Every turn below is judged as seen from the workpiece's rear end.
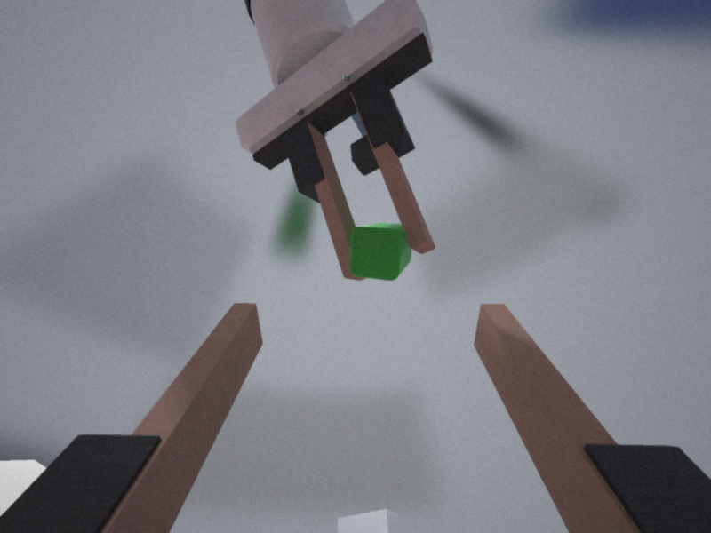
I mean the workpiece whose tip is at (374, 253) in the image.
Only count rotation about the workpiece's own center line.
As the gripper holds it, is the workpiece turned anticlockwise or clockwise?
anticlockwise
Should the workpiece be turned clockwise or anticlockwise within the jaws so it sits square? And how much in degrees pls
clockwise, 29 deg
